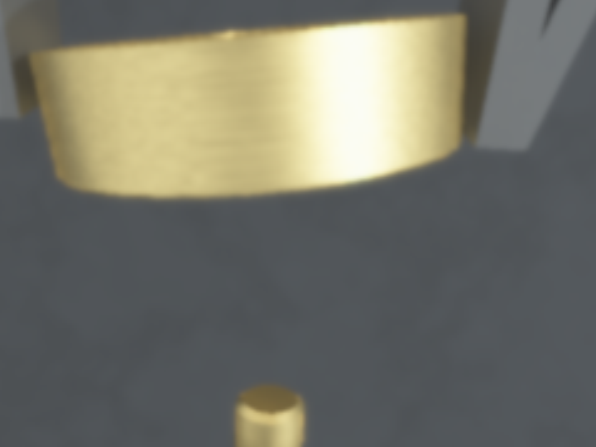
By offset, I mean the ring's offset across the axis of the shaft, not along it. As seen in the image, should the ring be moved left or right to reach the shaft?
Right
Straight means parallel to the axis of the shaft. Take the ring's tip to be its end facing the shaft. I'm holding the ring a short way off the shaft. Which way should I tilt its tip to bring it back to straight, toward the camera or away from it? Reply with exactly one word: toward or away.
away
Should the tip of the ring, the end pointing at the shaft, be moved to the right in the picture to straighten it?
No
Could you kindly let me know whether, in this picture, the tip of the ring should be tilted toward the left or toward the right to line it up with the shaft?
The tip should be tilted toward the left.
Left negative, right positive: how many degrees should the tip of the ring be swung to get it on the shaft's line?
-8°
